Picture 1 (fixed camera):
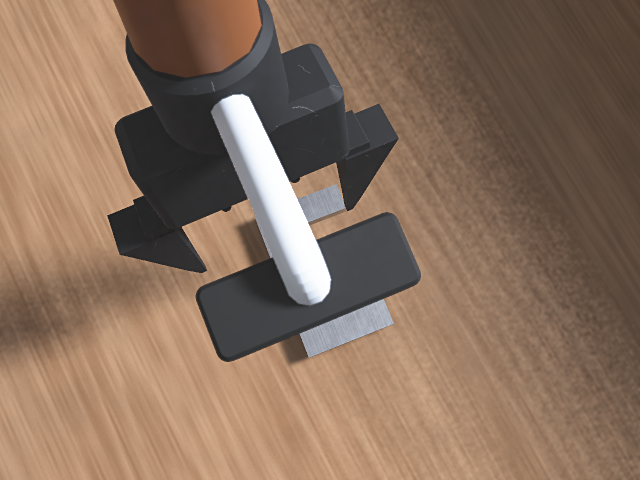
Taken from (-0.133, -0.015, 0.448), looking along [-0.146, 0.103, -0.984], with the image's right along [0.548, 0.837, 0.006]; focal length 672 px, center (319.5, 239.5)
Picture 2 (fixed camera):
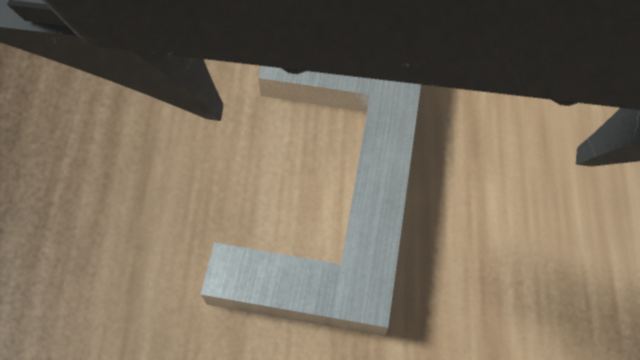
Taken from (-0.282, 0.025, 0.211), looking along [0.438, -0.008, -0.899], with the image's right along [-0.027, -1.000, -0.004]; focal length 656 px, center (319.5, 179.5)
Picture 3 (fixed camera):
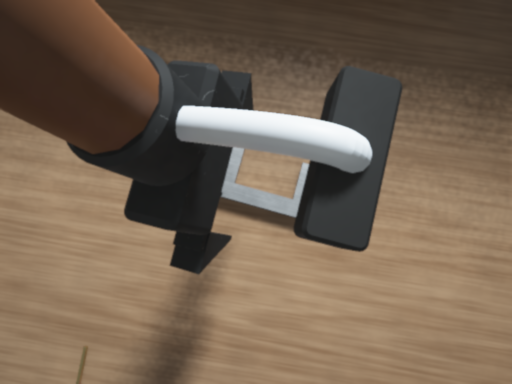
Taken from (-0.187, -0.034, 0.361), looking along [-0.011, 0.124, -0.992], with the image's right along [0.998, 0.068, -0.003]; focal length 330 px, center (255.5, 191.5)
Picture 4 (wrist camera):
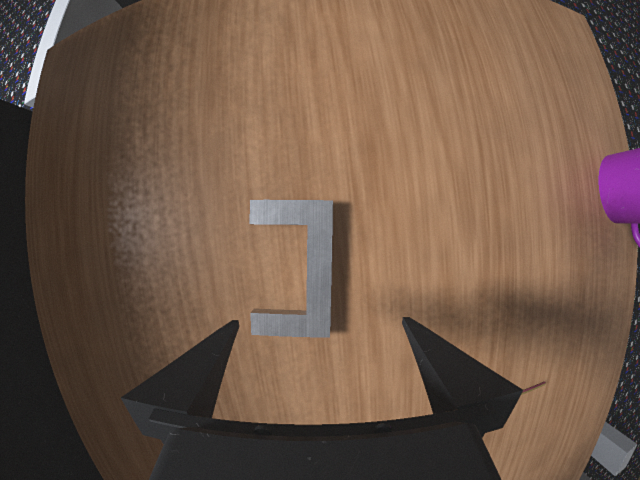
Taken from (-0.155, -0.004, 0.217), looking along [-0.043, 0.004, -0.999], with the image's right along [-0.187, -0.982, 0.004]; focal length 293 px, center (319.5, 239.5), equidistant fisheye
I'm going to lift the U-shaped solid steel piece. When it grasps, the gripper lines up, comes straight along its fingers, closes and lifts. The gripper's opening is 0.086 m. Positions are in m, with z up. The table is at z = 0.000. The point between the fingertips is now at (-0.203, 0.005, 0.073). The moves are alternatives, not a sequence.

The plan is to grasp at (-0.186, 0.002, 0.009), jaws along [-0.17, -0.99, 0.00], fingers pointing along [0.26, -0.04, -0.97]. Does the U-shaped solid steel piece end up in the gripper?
Yes

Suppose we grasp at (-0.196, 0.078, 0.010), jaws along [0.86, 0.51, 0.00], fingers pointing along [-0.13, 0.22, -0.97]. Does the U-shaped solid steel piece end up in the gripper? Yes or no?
No

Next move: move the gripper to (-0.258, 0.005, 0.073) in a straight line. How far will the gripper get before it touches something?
All the way

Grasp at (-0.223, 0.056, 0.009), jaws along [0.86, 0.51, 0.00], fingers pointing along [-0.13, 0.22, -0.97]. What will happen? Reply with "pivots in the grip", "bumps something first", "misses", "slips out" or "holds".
slips out

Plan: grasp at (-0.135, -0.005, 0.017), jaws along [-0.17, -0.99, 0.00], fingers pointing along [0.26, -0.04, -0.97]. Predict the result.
The fingers miss it, and close on air.

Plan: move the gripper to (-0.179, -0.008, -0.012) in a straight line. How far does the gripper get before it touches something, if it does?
About 0.077 m

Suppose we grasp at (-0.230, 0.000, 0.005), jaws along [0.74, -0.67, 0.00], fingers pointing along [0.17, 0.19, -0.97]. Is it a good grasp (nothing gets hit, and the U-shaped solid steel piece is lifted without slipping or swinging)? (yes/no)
no

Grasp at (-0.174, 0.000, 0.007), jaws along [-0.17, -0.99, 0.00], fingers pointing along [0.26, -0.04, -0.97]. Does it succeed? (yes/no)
yes

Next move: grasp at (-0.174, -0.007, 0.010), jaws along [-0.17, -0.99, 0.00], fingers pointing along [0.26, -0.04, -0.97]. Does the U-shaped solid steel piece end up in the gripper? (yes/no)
yes

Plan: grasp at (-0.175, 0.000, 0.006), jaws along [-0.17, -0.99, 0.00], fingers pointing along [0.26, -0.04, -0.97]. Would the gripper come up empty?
No

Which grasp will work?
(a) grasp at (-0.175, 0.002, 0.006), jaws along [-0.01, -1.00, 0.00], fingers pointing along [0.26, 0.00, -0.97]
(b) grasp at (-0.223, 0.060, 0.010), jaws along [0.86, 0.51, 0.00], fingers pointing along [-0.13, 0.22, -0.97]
(a)

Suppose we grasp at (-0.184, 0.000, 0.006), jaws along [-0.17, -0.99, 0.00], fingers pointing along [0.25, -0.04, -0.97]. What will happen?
It's held firmly, and lifts cleanly.

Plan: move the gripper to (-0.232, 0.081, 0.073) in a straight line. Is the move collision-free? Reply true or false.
true
